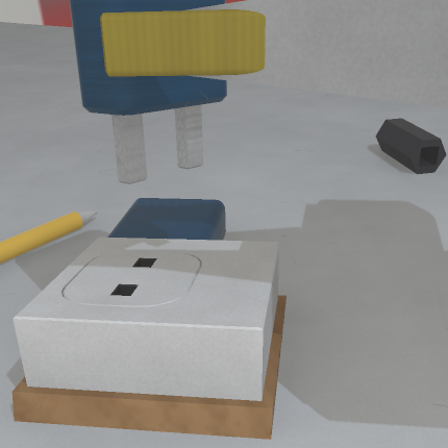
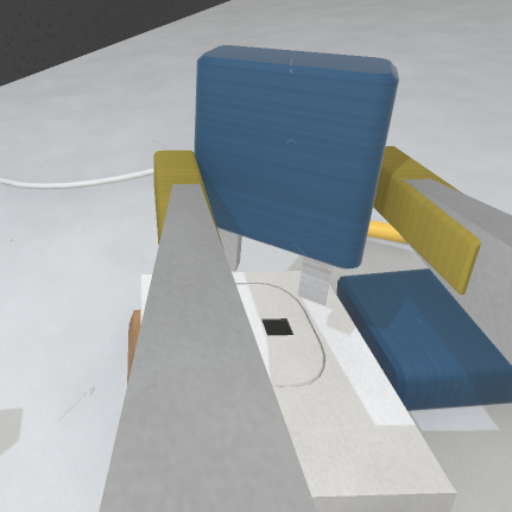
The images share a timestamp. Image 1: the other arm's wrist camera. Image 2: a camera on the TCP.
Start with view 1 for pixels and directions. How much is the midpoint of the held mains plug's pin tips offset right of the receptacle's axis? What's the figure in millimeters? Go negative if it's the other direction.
9.9
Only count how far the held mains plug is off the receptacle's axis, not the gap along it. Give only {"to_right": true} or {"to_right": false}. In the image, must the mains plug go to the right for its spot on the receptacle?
{"to_right": false}
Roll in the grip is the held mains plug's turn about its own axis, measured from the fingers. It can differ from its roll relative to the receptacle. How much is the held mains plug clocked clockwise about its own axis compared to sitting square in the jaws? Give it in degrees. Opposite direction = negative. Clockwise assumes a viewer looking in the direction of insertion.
31
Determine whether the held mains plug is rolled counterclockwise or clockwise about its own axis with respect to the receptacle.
Clockwise
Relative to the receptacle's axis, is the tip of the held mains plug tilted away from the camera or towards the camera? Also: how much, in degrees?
0°
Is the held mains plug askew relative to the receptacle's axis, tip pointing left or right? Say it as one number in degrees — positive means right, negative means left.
0
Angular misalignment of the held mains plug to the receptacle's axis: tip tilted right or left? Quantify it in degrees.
0°
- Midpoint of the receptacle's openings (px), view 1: x=135, y=275
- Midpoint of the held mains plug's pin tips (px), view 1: x=163, y=173
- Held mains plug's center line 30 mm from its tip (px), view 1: x=154, y=45
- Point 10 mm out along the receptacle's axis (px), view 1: x=132, y=241
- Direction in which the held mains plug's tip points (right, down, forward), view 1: [0.02, 0.86, 0.50]
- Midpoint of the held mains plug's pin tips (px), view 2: x=267, y=279
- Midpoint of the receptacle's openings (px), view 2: x=241, y=327
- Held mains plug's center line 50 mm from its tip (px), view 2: x=287, y=98
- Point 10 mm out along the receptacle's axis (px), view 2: x=244, y=302
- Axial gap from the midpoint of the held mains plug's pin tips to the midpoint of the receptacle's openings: 28.1 mm
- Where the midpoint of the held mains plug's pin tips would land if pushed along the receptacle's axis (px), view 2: x=258, y=357
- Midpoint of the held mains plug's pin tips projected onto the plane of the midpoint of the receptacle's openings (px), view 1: x=169, y=273
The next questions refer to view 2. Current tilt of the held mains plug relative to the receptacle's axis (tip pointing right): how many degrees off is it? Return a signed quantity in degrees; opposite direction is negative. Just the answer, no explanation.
0
